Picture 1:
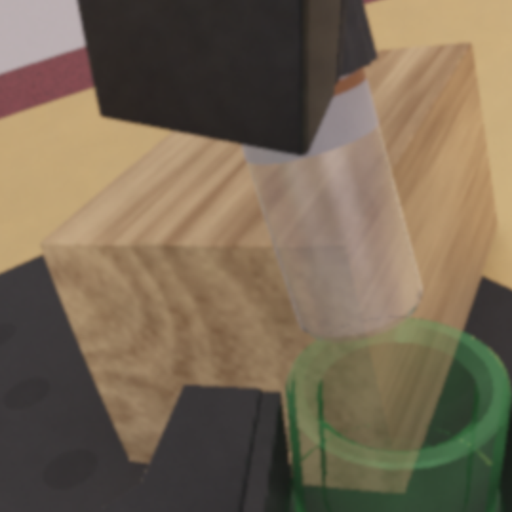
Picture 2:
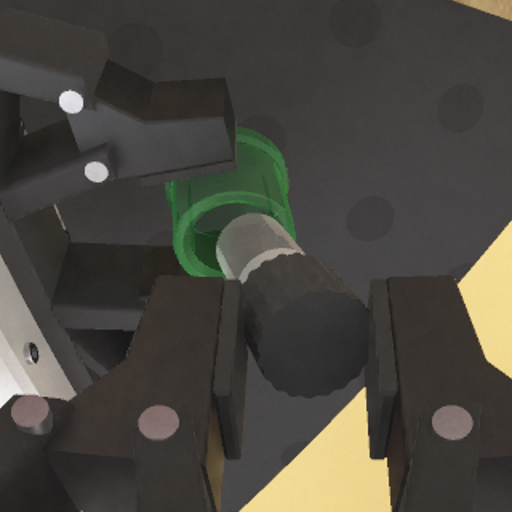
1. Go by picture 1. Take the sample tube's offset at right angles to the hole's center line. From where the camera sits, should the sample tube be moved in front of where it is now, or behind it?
in front

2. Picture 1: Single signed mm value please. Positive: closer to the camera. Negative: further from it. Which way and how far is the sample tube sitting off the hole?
-3.4

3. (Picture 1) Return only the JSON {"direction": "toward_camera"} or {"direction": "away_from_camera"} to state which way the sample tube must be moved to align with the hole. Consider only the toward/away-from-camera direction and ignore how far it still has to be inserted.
{"direction": "toward_camera"}

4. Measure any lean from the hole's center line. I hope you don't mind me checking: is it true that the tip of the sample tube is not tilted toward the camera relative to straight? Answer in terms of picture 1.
No

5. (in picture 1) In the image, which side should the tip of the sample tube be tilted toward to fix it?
Left

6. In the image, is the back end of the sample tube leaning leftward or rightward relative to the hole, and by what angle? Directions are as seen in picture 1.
Leftward, 15°

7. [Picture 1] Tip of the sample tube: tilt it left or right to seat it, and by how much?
Left by 15°

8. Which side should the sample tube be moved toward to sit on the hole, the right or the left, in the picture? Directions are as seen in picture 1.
right
